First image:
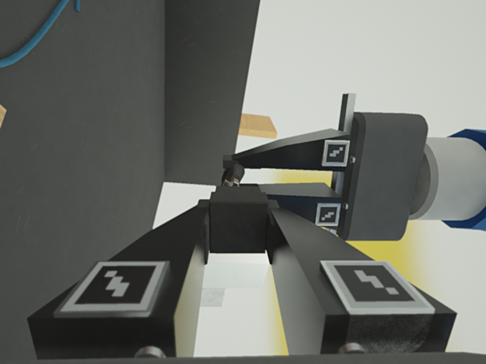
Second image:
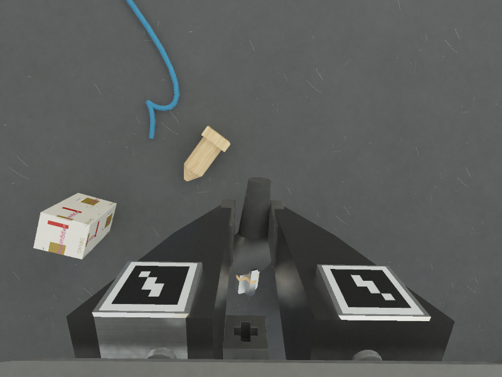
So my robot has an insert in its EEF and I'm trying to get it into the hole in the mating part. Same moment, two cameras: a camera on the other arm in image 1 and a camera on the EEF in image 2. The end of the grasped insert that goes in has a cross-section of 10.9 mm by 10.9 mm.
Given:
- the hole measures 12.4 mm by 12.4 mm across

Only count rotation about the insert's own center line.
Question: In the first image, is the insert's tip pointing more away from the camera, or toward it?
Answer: toward
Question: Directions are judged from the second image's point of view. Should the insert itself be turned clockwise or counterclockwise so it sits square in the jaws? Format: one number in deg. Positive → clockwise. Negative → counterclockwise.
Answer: 29
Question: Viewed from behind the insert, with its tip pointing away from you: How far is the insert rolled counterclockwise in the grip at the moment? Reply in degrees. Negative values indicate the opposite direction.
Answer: 29
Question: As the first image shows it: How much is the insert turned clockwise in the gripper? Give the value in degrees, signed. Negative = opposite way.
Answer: 29
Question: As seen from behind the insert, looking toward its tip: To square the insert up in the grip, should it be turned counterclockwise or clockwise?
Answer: clockwise
